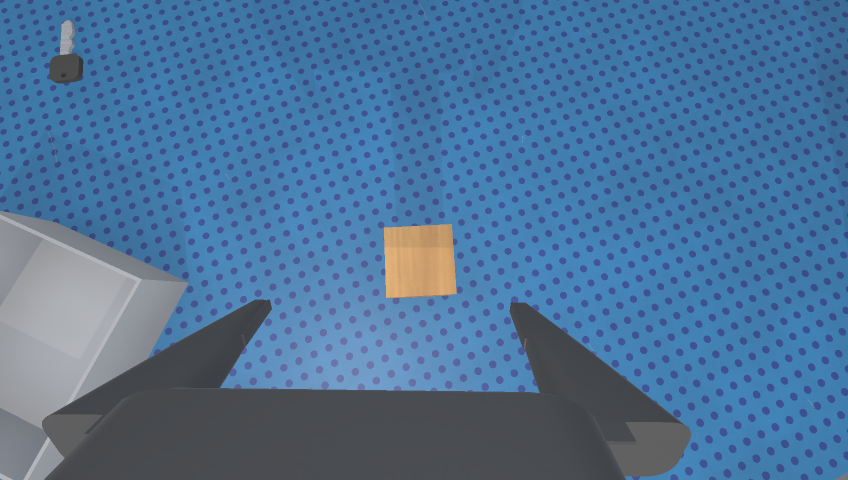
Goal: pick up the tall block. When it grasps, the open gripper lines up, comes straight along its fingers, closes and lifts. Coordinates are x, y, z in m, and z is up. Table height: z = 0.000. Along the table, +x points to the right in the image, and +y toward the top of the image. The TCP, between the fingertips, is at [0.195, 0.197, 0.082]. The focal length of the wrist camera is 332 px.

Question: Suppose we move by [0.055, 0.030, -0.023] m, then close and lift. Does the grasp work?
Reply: No

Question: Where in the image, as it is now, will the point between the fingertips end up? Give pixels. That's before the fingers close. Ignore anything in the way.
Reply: [504, 243]

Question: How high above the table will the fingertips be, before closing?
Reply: 0.060 m
